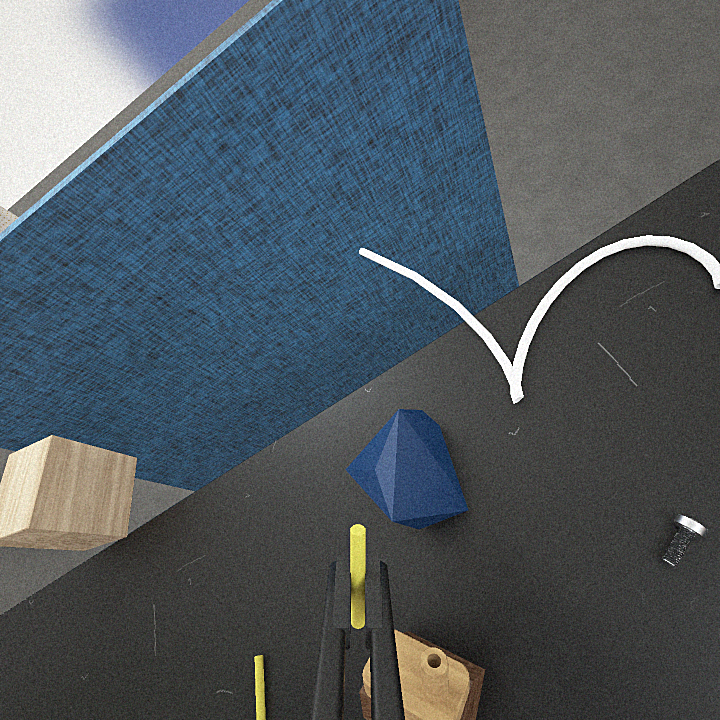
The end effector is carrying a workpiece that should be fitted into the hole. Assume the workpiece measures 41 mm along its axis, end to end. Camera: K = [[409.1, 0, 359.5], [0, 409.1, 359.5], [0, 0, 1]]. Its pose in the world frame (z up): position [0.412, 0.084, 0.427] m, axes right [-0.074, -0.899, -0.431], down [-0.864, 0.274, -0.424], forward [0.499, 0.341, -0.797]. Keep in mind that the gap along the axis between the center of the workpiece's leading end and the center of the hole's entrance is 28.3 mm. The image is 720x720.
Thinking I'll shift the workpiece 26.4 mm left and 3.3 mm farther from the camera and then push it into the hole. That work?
No. That move goes the wrong way. Swing the workpiece's tail end 6 deg left and 2 deg closer to the camera, pivoting on its tip. Shift the workpiece 26.4 mm right and 3.3 mm farther from the camera. Then slide it straight in.
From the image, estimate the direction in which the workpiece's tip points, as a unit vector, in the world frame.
[-0.65, 0.37, -0.66]
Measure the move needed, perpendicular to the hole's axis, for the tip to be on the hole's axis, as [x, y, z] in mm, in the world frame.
[2.4, -23.8, -11.7]
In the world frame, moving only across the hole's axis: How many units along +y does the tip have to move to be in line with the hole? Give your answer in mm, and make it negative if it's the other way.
-23.8
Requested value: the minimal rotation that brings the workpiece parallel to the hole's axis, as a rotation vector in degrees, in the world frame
[-4, -3, 2]
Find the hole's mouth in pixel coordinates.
(434, 660)
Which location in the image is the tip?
(358, 622)
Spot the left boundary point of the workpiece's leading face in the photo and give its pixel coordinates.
(351, 623)
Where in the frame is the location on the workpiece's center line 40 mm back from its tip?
(357, 531)
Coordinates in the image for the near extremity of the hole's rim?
(435, 668)
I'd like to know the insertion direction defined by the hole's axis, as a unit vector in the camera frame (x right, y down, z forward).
[0.10, 0.93, 0.36]
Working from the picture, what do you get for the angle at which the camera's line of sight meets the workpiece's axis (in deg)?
38 deg
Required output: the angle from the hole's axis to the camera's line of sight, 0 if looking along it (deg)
32 deg
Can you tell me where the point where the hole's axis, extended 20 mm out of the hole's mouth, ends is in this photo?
(432, 624)
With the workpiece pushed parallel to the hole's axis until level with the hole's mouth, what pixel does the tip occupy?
(365, 675)
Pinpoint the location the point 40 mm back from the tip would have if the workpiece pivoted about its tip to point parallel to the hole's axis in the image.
(345, 535)
